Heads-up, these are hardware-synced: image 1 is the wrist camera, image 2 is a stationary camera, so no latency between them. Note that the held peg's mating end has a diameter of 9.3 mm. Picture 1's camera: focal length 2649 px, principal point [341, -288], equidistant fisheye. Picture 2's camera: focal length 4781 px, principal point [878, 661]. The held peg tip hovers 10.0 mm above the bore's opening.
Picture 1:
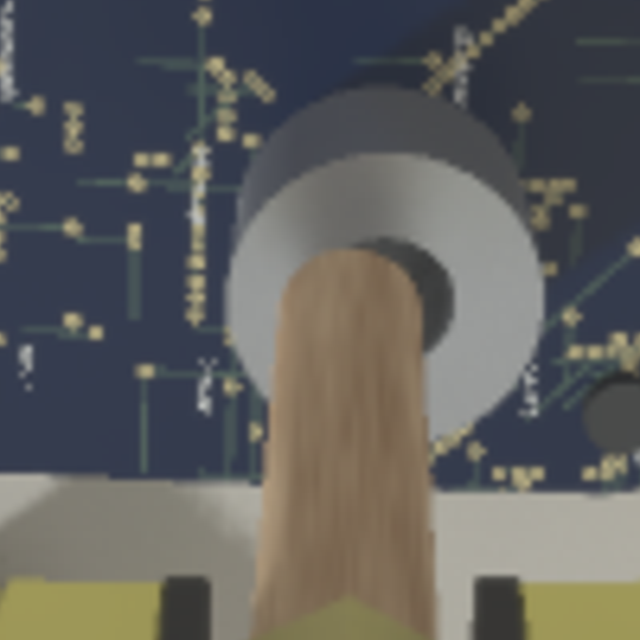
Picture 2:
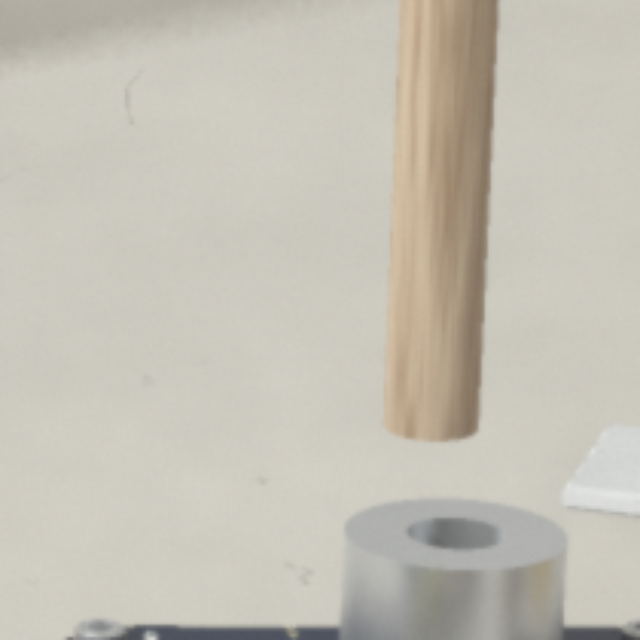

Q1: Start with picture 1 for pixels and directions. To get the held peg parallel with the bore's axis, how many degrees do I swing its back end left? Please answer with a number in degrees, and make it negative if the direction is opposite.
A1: 0
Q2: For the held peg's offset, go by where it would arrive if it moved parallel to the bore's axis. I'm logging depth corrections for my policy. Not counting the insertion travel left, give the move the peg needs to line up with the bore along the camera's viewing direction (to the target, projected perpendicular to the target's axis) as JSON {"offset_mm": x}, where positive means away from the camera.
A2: {"offset_mm": 3.1}
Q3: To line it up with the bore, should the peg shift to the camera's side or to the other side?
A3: the other side
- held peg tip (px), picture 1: [349, 315]
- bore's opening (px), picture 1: [385, 303]
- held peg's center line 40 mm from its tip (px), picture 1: [345, 601]
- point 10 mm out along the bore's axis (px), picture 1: [388, 357]
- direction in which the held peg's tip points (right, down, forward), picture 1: [0.01, -0.15, 0.99]
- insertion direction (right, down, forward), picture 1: [0.00, -0.14, 0.99]
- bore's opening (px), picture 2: [456, 533]
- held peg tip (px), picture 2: [430, 426]
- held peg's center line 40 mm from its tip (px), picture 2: [448, 24]
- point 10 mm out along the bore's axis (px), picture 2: [461, 436]
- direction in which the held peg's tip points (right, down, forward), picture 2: [-0.07, 0.93, 0.35]
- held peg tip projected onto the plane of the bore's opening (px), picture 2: [426, 524]
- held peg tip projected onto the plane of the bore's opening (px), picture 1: [349, 262]
